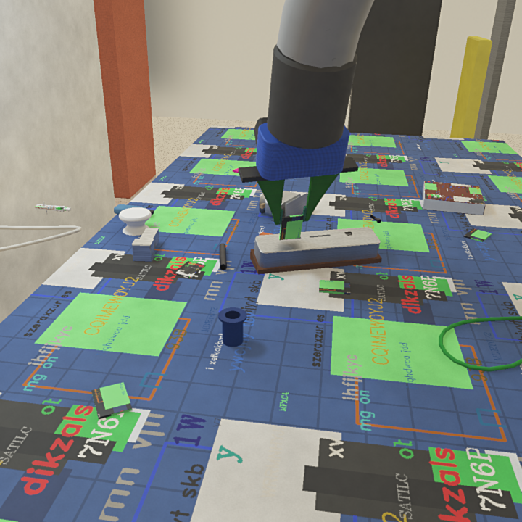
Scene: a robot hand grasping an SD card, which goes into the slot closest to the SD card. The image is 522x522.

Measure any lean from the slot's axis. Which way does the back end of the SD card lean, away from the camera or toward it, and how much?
Toward the camera, 8 degrees.

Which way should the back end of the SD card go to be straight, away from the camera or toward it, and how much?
Away from the camera, 8 degrees.

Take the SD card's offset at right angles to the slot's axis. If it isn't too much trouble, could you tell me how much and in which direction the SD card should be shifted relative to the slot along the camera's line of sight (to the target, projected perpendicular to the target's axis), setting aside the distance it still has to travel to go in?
5.0 mm away from the camera

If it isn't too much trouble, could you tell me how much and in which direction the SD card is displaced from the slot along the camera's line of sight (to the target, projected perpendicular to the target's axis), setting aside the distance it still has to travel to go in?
5.0 mm toward the camera

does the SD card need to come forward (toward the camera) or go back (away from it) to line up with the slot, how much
back, 5.0 mm
